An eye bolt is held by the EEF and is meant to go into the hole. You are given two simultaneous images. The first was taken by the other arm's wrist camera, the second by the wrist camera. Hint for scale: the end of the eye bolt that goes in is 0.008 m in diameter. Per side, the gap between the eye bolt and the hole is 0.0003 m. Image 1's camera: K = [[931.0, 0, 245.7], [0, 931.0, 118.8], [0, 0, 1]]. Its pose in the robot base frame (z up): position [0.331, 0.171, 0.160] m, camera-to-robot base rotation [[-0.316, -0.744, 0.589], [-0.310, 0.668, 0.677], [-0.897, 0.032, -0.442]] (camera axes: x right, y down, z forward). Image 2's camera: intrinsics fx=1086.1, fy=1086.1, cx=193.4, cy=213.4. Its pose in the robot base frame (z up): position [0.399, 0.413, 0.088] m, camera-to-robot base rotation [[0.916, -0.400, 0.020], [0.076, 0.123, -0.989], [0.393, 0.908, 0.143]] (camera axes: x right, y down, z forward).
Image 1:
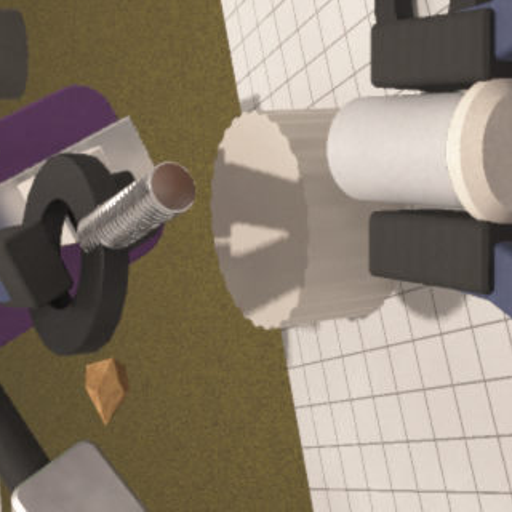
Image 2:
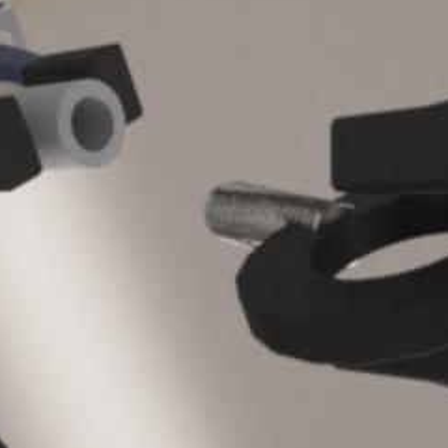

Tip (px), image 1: (173, 186)
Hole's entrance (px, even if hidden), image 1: (366, 148)
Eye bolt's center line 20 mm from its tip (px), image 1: (113, 225)
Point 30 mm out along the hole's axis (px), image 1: (230, 145)
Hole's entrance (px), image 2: (92, 123)
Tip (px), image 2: (229, 210)
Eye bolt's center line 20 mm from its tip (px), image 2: (311, 231)
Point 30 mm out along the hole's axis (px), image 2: (244, 109)
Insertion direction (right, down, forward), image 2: [-0.72, 0.01, 0.69]
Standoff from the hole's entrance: 27.6 mm
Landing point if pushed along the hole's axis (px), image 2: (91, 211)
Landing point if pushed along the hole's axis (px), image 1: (295, 197)

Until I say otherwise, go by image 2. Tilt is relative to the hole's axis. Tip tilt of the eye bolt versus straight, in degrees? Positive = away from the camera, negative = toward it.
+20°

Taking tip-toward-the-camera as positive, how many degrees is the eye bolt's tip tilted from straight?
-20 degrees

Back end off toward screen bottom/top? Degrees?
Toward screen bottom, 6°

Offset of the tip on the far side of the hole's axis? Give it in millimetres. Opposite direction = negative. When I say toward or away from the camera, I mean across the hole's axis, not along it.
-1.3

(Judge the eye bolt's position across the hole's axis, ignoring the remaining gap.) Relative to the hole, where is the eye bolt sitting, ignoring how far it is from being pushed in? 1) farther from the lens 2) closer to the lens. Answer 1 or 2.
2

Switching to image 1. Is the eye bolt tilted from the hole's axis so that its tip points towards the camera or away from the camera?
Towards
